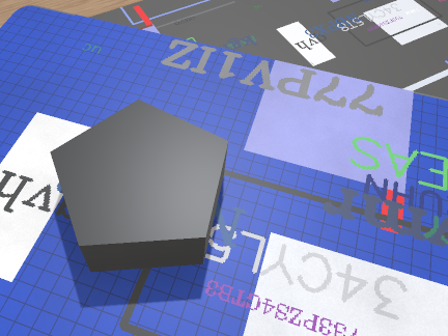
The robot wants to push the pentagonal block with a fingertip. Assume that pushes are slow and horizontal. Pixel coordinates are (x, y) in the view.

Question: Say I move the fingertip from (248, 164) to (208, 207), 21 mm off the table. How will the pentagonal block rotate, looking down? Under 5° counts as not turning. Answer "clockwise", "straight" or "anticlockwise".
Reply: clockwise
